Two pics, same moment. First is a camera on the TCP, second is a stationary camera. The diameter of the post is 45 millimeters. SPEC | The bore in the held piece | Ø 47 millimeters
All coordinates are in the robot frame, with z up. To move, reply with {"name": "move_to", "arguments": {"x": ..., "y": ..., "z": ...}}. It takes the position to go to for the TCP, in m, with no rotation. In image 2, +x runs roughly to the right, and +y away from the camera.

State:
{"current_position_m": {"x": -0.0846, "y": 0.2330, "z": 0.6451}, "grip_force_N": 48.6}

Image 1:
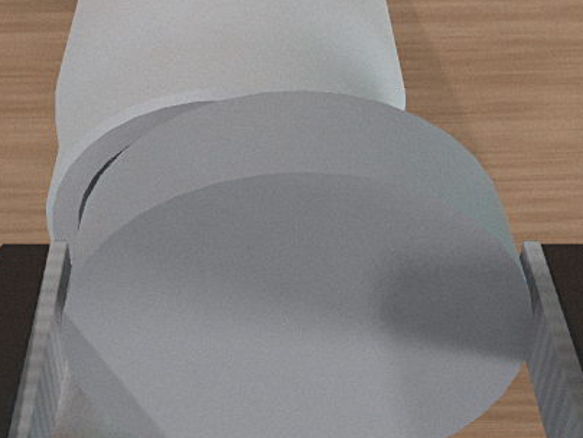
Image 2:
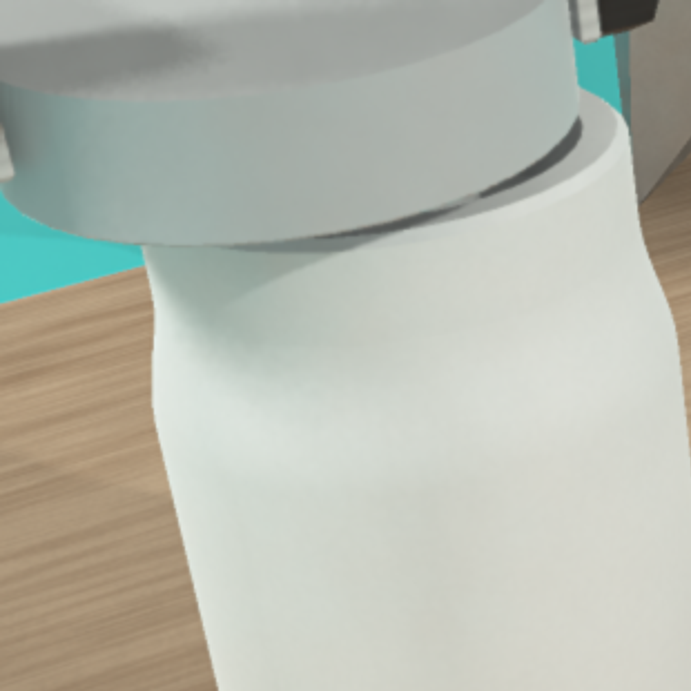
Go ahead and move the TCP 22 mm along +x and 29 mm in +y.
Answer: {"name": "move_to", "arguments": {"x": -0.0626, "y": 0.2620, "z": 0.6451}}
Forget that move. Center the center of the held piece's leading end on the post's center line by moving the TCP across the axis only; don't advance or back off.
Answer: {"name": "move_to", "arguments": {"x": -0.0776, "y": 0.2363, "z": 0.6451}}
